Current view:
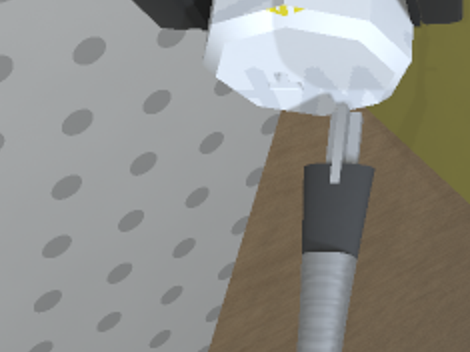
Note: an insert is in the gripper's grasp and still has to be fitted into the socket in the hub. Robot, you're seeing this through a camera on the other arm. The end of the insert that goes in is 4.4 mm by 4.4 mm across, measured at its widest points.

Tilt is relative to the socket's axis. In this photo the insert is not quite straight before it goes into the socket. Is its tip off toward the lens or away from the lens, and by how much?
Toward the lens, 3°
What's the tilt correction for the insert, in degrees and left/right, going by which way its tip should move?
2° left
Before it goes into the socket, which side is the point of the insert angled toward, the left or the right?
It's angled toward the right.
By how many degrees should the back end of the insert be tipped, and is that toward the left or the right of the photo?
2°, toward the right.
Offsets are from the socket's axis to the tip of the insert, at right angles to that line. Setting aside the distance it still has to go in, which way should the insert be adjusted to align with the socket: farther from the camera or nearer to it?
Nearer
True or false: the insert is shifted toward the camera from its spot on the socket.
False
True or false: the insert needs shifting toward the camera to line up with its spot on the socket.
True
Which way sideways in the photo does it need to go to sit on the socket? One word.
left
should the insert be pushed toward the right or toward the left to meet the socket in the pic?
toward the left
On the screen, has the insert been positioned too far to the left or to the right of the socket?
It has been positioned too far to the right.
